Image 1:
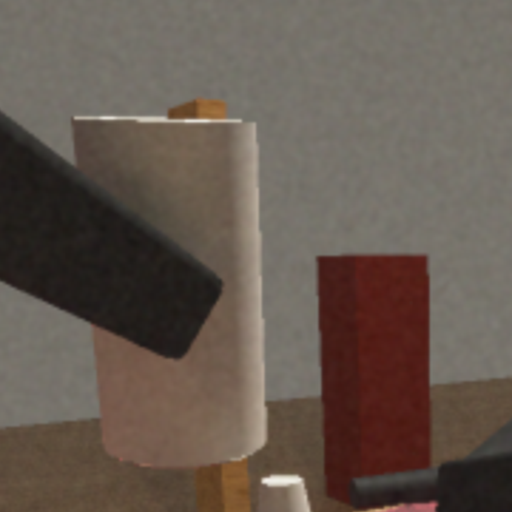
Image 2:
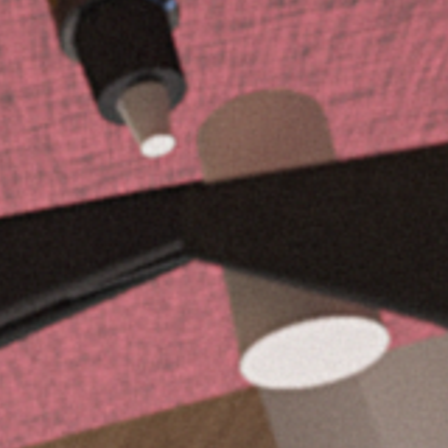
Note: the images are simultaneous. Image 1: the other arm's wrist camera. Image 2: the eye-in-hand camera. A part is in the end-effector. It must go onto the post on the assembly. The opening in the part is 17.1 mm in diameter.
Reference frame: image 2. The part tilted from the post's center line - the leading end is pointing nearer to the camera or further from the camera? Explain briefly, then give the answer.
If it were straight, the part would be seen about 60° from end-on
It's seen about 55° from end-on
Its tail end leans 60 - 55 = 5° nearer to the camera, so its leading end points further from the camera
=> further

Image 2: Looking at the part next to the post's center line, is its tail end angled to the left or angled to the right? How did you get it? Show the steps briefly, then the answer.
Leading end at (260, 129)
30 mm back along its center line: (303, 309)
If it were straight, that would be at (328, 310)
The difference has a component of 23.7 px to the left
At about 7.46 px/mm, that's 23.7 / 7.46 = 3.2 mm
Its tail end leans asin(3.2 / 30) = 6° that way, so its leading end points to the right
=> left
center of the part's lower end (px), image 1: (186, 442)
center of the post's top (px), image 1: (282, 480)
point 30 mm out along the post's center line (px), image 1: (268, 209)
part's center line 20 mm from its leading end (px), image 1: (175, 277)
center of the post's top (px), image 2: (158, 145)
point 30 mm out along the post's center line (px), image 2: (216, 325)
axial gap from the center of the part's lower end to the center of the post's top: 3.1 mm
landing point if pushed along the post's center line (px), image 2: (254, 112)
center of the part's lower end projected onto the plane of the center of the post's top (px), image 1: (188, 467)
